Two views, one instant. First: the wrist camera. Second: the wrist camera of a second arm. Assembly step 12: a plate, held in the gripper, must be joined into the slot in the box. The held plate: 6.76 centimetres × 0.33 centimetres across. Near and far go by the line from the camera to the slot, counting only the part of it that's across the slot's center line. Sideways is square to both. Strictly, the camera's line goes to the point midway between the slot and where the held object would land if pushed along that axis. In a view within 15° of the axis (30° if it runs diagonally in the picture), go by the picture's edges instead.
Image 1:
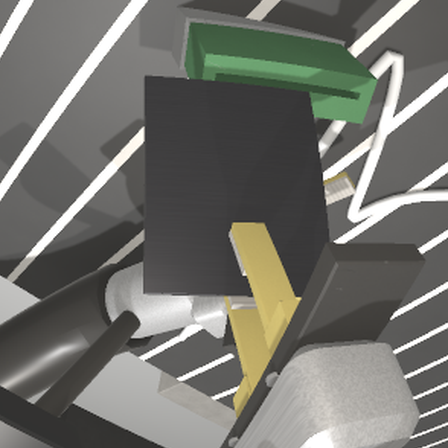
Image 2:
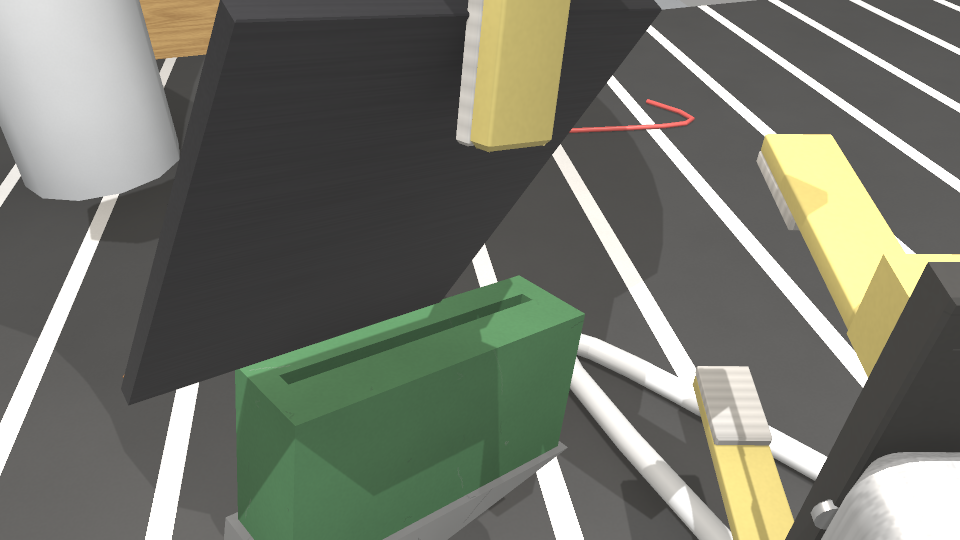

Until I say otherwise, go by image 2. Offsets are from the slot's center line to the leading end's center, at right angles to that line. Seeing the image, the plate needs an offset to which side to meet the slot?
The right
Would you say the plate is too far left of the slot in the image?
Yes
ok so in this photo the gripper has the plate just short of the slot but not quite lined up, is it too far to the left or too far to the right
too far to the left
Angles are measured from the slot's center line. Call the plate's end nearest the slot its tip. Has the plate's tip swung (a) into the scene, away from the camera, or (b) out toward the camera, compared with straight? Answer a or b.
a
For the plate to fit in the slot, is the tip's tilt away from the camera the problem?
Yes
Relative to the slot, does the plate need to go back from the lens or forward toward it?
Back from the lens, 17.2 mm.
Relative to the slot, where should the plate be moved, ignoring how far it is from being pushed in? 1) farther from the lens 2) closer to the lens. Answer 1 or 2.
1
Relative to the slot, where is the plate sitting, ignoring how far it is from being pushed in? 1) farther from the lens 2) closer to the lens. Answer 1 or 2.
2
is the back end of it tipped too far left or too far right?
right
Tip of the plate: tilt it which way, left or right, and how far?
17° to the right
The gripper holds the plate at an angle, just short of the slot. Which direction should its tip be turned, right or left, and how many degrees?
Right, 17 degrees
